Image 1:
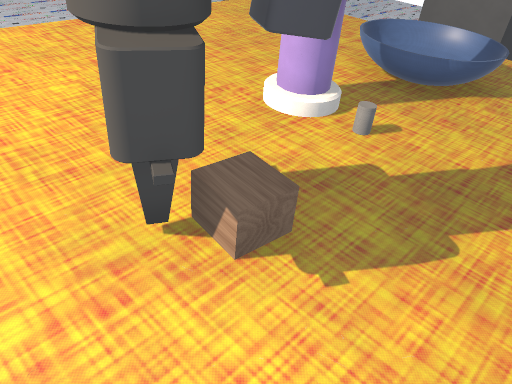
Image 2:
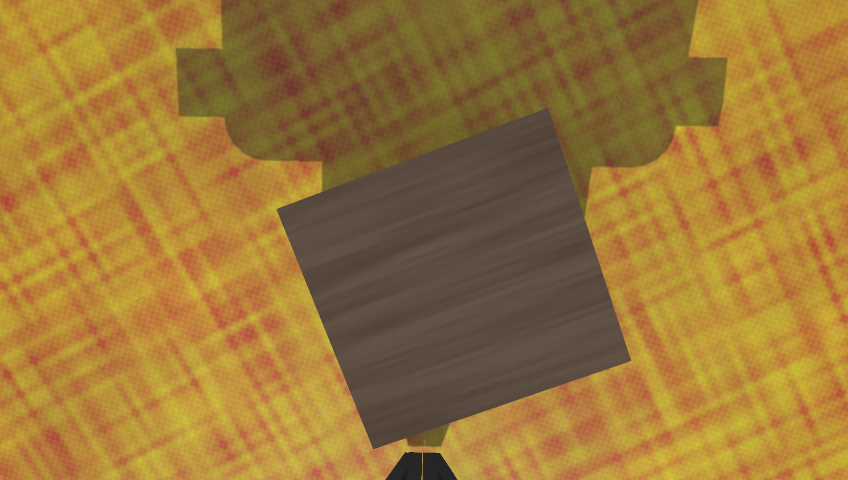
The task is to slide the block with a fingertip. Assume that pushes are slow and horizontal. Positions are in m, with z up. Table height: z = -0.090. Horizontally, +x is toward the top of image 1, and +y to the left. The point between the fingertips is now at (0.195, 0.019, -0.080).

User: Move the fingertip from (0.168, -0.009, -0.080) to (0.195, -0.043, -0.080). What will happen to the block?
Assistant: It slides, and turns counterclockwise by about 15° (seen from above).
